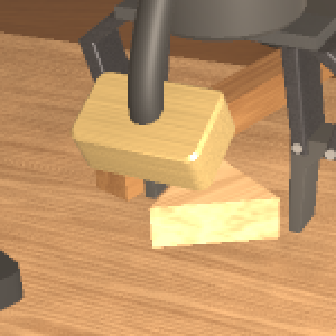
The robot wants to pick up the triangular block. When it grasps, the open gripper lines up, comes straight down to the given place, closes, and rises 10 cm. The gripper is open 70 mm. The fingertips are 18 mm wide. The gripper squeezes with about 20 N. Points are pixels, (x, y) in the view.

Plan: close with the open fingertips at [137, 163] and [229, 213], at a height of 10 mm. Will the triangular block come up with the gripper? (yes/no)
no
